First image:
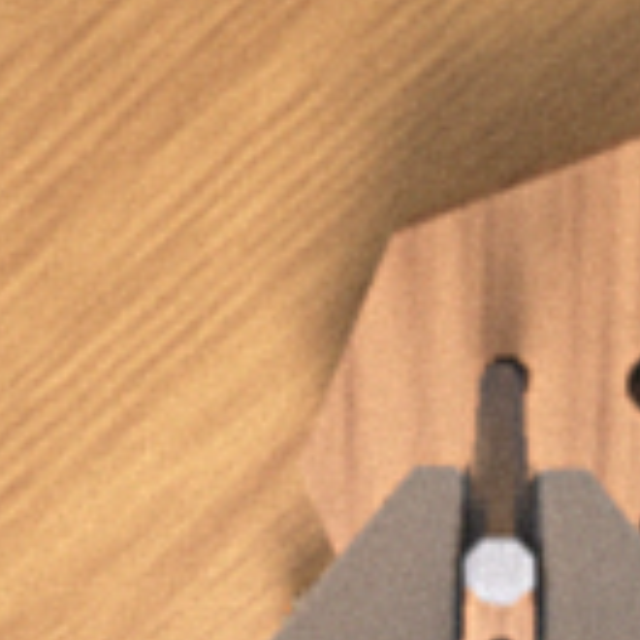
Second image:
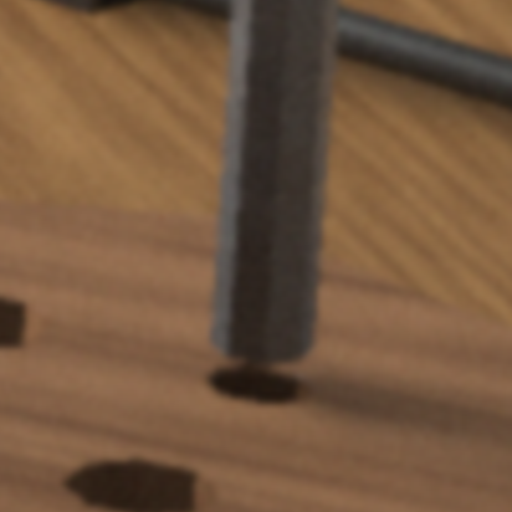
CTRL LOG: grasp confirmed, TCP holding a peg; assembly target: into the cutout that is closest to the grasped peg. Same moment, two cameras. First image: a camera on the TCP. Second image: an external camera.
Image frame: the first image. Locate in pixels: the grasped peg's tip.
[501, 386]
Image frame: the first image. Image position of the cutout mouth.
[506, 378]
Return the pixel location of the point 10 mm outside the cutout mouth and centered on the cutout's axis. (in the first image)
[503, 396]
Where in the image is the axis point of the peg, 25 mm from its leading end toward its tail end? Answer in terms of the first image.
[500, 439]
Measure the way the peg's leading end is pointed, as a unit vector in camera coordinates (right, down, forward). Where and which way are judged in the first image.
[0.02, -0.28, 0.96]
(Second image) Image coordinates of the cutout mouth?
[262, 383]
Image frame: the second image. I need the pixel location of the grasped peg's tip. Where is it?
[262, 345]
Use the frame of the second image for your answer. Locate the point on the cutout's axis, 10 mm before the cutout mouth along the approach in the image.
[275, 255]
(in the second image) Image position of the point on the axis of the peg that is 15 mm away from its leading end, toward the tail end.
[275, 154]
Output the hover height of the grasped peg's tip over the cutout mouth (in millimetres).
2.6
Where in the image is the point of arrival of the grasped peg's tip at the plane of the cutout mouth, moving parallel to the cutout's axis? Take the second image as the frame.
[259, 379]
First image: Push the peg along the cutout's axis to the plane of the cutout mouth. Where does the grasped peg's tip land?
[501, 381]
